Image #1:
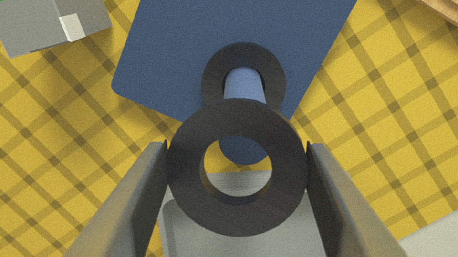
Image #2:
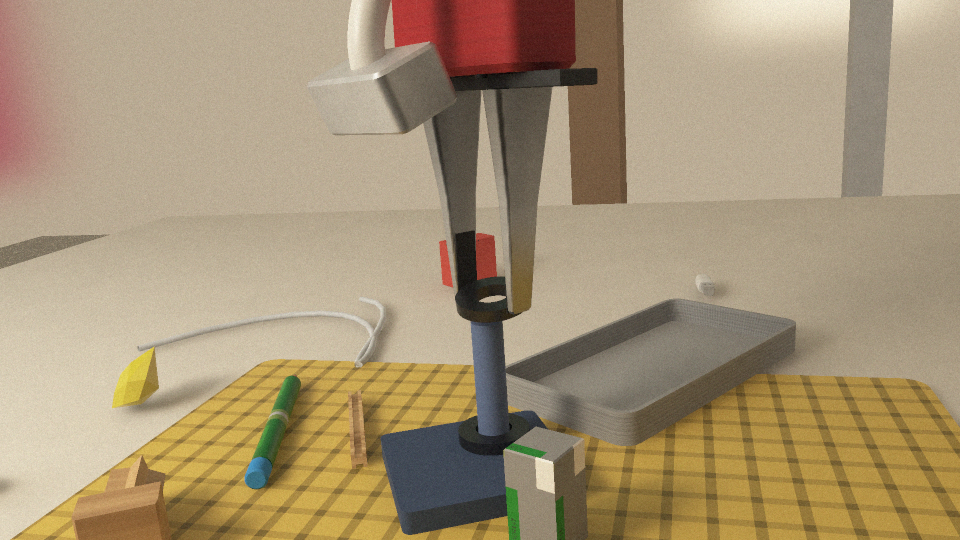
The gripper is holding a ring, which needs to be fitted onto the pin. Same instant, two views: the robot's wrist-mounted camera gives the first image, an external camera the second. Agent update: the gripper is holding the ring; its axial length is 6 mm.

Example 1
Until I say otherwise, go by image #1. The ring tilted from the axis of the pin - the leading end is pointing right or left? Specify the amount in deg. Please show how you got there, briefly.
Leading end at [237, 164]
10 mm back along its center line: [233, 177]
If it were straight, that would be at [237, 184]
The difference has a component of 4.4 px left
At about 4.52 px/mm, that's 4.4 / 4.52 = 1.0 mm
Its rear end leans asin(1.0 / 10) = 6° that way, so its leading end points right
=> right, 6°
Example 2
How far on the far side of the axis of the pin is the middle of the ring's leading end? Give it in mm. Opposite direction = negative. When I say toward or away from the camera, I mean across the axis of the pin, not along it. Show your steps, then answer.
Image #1: leading end at [237, 164], pin at [246, 140]
Image #2: leading end at [493, 304], pin at [486, 320]
Let g be the gap along the axis, d the offset away from image #1's camera, and s the offset to the right in image #1
s ≈ -2.2 mm
In image #1 it looks 5.7 mm out along the axis: 0.41 g + 0.91 d + 0.03 s = 5.7
In image #2 it looks 7.0 mm out along the axis: 0.95 g + 0.2 d + 0.24 s = 7.0
Solving: g = 7.3 mm, d = 3.1 mm
=> 3.1
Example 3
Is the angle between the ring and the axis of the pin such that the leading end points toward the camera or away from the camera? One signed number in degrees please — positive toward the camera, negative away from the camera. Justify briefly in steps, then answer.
Leading end at [237, 164]
10 mm back along its center line: [233, 177]
If it were straight, that would be at [237, 184]
The difference has a component of 7.0 px toward the camera
At about 3.94 px/mm, that's 7.0 / 3.94 = 1.8 mm
Its rear end leans asin(1.8 / 10) = 10° that way, so its leading end points away from the camera
=> -10
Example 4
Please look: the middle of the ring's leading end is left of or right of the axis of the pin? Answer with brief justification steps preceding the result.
Leading end at [237, 164], pin at [246, 140]
Gap along the axis ≈ 7.3 mm
Pushed straight on, it lands at [237, 151]
Its miss has a component of 8.4 px left
Scale that way ≈ 3.8 px/mm
Offset = 8.4 / 3.8 = 2.2 mm
=> left
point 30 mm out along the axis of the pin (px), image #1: [249, 205]
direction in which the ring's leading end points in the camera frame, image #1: [0.13, -0.20, 0.97]
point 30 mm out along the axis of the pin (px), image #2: [481, 255]
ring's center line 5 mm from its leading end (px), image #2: [492, 294]
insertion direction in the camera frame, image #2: [0.07, 0.97, 0.24]
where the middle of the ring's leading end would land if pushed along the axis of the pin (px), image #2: [494, 320]
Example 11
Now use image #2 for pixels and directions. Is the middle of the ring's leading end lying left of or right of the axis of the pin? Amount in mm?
right, 3.7 mm
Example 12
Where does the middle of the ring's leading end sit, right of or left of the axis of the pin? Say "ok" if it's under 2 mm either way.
right
